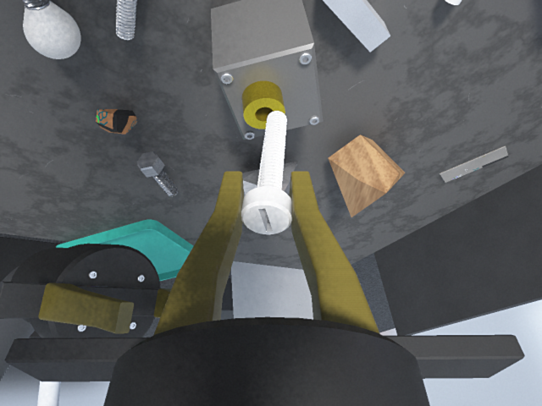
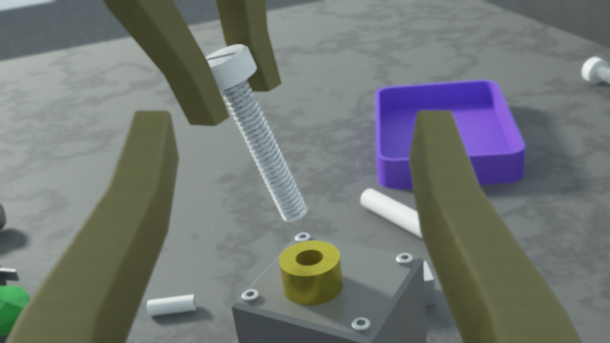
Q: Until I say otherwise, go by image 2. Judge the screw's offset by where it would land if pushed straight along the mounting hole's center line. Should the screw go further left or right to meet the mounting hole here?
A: right

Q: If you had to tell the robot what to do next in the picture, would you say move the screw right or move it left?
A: I'd say move it right.

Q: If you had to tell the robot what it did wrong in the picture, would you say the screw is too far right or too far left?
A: I'd say it's too far left.

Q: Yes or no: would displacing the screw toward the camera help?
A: Yes

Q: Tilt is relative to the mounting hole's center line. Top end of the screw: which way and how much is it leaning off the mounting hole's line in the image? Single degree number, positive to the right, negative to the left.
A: -16°
